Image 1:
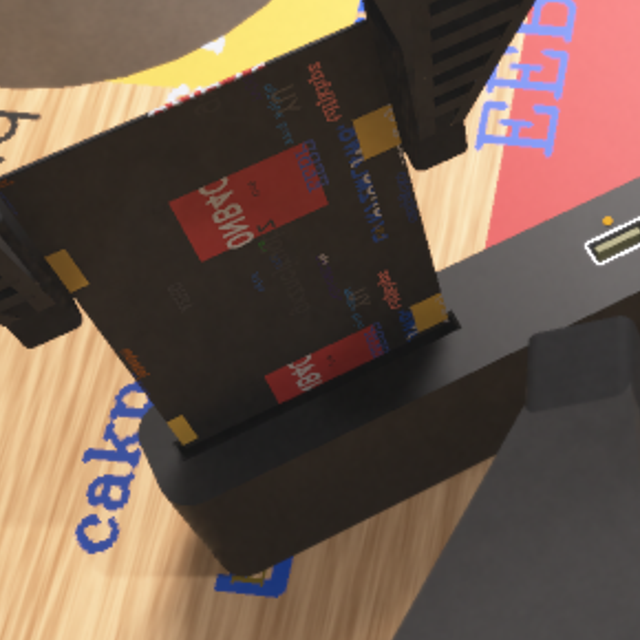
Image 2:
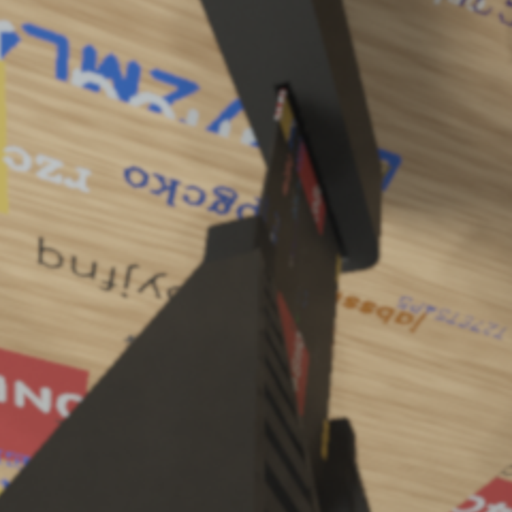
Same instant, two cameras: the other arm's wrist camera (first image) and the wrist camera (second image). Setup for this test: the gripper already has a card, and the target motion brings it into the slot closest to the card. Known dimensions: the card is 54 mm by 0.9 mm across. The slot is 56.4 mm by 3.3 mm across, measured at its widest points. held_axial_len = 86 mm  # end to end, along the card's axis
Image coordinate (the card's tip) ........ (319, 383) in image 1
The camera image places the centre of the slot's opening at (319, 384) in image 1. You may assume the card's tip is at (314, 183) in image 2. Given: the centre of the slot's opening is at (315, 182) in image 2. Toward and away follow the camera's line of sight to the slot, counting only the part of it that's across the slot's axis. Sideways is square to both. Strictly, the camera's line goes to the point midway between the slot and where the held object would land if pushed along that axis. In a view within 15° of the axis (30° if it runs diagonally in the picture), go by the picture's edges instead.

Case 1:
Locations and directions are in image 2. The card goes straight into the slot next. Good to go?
Yes. It's lined up and straight, so slide it straight in.
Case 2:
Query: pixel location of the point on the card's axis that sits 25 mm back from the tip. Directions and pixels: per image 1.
(288, 318)
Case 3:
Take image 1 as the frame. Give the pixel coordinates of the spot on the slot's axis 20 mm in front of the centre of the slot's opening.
(295, 334)
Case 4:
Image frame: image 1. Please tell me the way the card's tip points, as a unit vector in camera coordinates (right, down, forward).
[0.02, 0.42, 0.91]
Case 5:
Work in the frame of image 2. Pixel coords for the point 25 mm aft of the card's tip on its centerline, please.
(306, 248)
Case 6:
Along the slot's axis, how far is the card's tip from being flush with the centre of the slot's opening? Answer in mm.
0.2 mm
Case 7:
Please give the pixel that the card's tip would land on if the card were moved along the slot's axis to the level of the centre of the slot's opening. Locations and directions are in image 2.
(314, 182)
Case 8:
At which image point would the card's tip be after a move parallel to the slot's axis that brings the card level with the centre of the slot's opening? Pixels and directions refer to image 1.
(319, 383)
